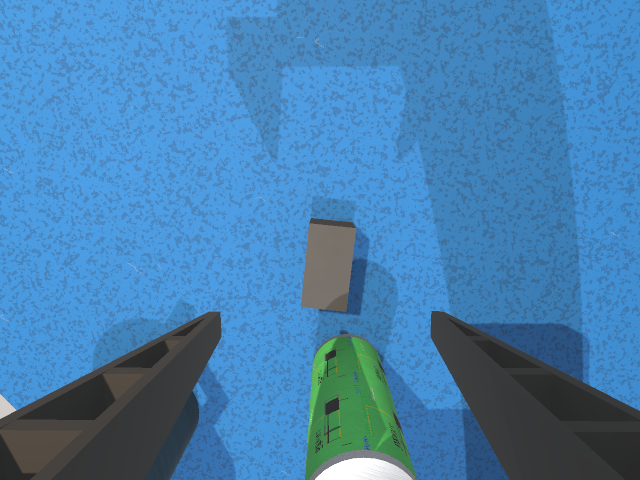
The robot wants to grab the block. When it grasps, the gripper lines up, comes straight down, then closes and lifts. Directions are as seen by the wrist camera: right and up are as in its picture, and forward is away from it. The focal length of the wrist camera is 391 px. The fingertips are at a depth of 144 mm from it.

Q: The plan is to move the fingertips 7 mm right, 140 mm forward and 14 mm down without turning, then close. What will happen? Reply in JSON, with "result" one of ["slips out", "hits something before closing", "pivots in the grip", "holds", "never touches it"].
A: {"result": "holds"}

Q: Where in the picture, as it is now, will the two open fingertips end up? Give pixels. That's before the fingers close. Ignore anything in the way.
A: [279, 302] and [385, 301]
